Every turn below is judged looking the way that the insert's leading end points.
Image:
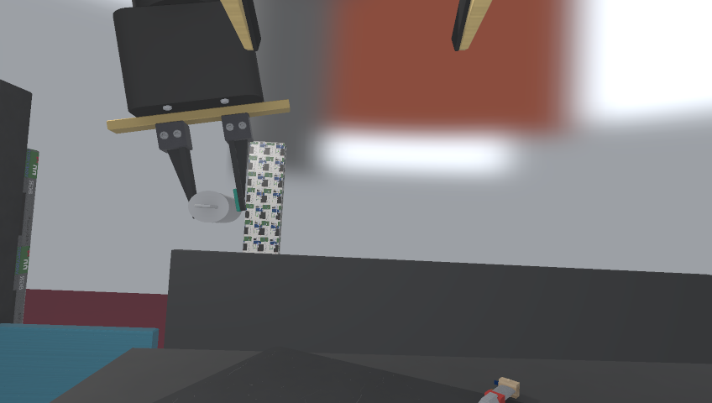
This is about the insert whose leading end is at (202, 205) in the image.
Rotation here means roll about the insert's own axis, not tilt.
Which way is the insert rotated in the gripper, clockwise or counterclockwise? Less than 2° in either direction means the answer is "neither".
Counterclockwise
